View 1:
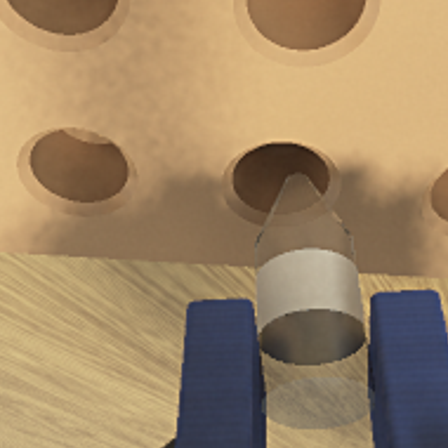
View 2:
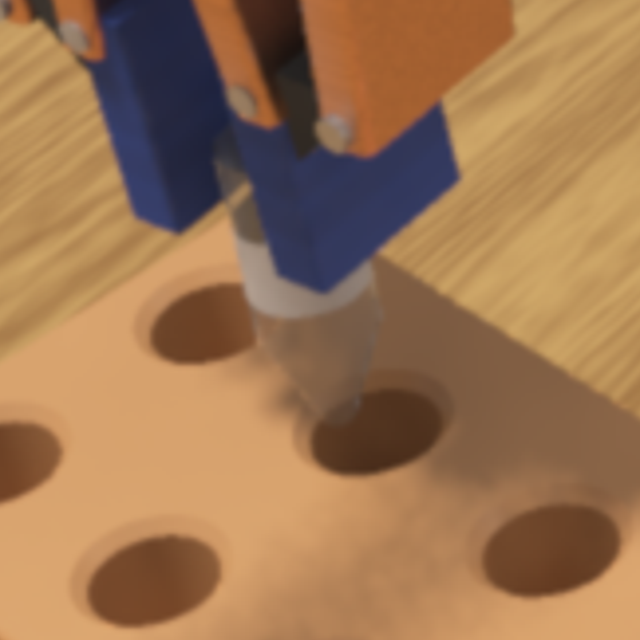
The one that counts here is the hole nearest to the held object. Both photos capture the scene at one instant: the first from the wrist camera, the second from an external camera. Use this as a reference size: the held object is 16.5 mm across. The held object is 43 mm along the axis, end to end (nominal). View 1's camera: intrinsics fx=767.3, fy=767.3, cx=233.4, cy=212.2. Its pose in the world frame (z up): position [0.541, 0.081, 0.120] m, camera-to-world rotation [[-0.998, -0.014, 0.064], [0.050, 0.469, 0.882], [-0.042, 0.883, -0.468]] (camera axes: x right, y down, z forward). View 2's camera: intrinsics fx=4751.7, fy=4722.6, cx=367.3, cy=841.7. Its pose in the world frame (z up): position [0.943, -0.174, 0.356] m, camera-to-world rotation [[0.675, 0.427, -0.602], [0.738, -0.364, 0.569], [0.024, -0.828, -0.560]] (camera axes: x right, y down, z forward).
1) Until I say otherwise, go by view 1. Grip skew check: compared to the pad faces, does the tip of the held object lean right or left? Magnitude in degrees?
left, 2 degrees
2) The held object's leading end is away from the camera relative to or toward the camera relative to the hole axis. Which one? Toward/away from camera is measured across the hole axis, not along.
toward
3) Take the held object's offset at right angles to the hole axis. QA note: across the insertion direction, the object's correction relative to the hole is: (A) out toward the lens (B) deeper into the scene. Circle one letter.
B
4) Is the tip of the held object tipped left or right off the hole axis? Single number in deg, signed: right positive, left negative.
-2
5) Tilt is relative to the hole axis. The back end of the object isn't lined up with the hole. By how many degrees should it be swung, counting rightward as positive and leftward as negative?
-2°
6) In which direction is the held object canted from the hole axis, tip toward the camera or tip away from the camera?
toward
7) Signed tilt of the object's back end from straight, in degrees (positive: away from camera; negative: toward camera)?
+5°
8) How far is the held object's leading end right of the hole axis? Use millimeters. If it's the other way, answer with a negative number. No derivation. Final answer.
3.0
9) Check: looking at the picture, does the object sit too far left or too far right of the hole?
Too far right
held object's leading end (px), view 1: [297, 181]
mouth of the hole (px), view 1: [280, 186]
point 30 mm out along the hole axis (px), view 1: [284, 318]
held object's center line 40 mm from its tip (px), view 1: [316, 382]
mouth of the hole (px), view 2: [372, 422]
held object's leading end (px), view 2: [339, 417]
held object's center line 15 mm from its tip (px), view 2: [318, 323]
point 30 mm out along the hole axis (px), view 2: [323, 245]
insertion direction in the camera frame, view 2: [0.21, 0.70, 0.68]
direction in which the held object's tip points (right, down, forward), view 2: [0.18, 0.76, 0.63]
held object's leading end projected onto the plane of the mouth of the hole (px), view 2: [342, 426]
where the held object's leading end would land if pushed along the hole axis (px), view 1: [296, 175]
